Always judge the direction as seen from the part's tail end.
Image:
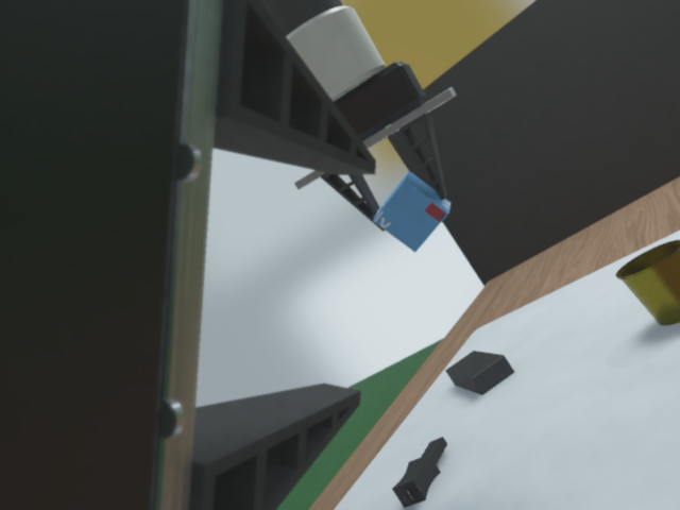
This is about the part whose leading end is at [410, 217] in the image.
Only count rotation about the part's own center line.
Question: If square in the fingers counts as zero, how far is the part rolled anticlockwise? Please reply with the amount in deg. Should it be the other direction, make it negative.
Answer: -22
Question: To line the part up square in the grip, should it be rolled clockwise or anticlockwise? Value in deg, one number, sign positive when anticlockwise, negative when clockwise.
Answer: 22
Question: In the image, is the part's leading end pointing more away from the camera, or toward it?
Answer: toward
